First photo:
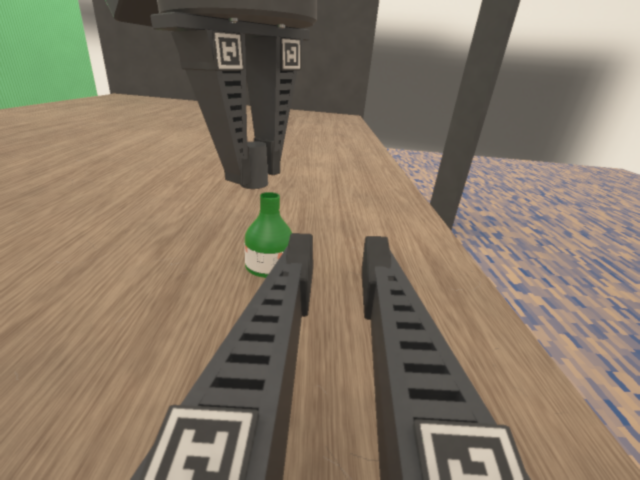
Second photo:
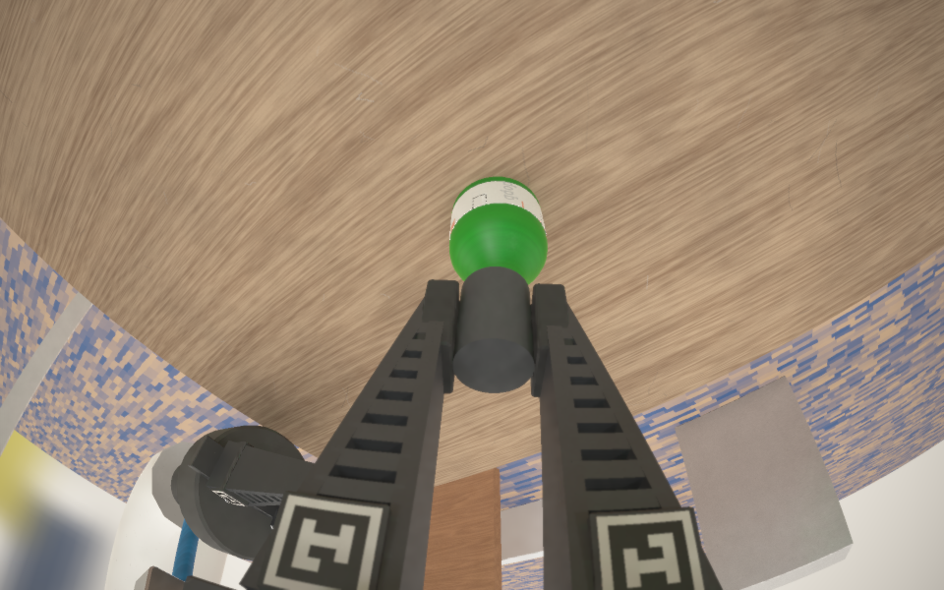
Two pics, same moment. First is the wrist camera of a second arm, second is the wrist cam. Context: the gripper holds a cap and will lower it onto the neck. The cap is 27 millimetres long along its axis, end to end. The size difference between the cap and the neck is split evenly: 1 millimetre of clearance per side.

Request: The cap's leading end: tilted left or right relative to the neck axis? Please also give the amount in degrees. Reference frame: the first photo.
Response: Right, 4 degrees
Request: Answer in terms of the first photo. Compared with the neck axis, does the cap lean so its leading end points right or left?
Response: Right
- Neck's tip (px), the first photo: (270, 195)
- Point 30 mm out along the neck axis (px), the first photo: (270, 150)
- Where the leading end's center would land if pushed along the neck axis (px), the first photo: (254, 191)
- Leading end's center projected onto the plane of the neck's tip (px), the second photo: (495, 283)
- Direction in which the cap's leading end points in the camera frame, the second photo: [0.06, -0.62, 0.79]
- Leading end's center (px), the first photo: (254, 184)
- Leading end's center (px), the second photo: (495, 293)
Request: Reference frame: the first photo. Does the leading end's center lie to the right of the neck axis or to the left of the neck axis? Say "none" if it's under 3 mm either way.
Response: Left
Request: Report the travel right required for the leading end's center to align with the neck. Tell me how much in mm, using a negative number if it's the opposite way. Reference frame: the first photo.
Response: +10
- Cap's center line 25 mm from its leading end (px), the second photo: (493, 360)
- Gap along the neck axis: 5 mm
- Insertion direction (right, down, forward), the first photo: [-0.08, 0.88, 0.47]
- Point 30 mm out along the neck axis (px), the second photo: (506, 396)
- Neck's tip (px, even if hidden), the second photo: (502, 314)
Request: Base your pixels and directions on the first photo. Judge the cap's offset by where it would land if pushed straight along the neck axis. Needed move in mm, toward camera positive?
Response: 7 mm
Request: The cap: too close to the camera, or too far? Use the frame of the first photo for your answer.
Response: Too far
